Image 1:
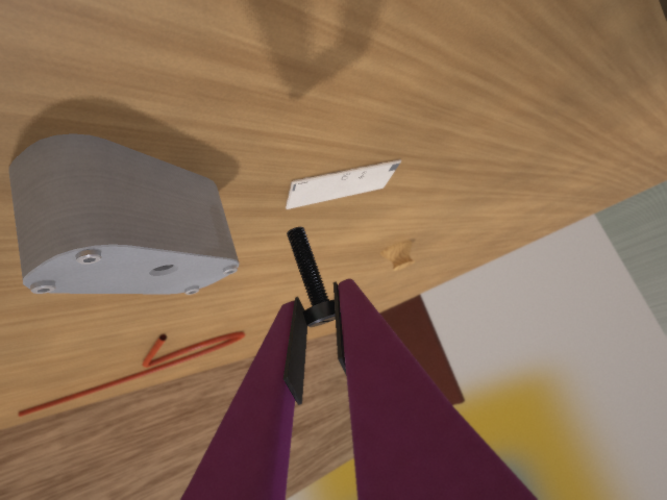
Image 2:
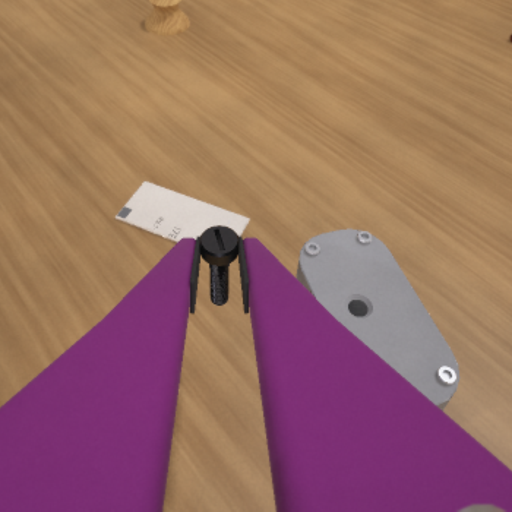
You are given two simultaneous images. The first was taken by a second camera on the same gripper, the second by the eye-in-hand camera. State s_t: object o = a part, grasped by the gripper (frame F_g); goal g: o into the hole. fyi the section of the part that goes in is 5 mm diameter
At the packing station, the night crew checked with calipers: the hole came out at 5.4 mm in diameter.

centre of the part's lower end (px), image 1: [295, 230]
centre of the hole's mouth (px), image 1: [164, 270]
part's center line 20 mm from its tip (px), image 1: [320, 303]
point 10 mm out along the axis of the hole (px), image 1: [172, 305]
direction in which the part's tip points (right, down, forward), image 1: [-0.33, -0.90, 0.27]
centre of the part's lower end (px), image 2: [219, 298]
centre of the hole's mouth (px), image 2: [358, 305]
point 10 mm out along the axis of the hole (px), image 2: [365, 284]
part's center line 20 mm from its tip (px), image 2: [219, 251]
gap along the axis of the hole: 0.004 m
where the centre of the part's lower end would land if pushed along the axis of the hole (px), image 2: [219, 306]
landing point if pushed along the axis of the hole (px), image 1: [290, 217]
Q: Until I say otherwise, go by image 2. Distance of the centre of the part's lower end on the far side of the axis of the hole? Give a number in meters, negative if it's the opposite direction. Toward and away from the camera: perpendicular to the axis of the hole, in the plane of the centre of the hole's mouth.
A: -0.009
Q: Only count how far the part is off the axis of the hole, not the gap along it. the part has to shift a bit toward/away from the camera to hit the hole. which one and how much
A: away, 9 mm
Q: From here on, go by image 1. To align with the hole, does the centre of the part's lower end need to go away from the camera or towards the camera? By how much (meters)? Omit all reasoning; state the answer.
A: away, 0.014 m
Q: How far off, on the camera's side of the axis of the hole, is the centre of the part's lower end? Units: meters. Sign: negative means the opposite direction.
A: +0.014
